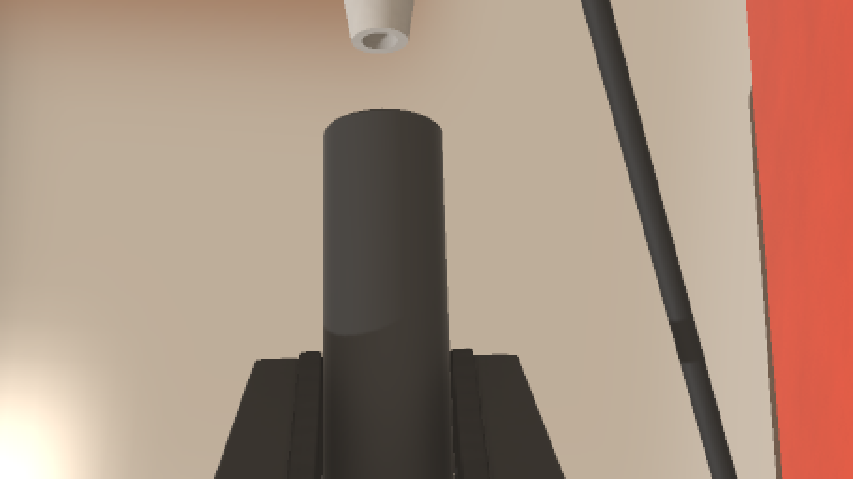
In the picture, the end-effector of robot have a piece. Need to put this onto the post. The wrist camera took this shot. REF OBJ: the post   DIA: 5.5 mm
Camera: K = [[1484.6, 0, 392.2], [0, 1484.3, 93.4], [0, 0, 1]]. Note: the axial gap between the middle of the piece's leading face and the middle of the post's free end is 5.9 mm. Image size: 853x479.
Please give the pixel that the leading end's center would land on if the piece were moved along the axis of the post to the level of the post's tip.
[381, 61]
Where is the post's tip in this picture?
[379, 40]
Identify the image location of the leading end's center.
[382, 131]
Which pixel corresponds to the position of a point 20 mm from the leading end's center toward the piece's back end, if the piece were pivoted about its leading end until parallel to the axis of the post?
[387, 390]
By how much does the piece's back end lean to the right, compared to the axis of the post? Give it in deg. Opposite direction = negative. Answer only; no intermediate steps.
0
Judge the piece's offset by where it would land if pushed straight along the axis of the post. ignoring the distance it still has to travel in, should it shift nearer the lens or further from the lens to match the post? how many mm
nearer the lens, 3.6 mm
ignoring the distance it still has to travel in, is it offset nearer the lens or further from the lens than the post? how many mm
further from the lens, 3.6 mm
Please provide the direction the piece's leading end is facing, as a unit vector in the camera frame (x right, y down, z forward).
[-0.02, -0.90, 0.43]
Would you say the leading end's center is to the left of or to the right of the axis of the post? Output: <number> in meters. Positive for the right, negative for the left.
0.0001
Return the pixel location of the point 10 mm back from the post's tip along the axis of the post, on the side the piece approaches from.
[381, 162]
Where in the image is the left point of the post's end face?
[351, 41]
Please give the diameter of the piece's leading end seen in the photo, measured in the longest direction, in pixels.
118 px
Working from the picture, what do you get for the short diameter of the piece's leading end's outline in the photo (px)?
47 px
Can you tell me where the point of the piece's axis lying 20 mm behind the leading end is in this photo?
[387, 390]
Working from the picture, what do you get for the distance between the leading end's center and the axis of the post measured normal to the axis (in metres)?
0.0036 m
